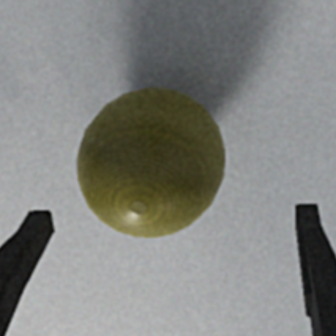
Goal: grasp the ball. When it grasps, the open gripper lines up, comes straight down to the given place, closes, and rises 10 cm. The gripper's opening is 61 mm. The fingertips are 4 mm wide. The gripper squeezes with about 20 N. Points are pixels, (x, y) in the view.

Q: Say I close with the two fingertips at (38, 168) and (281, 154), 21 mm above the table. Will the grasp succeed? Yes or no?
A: Yes
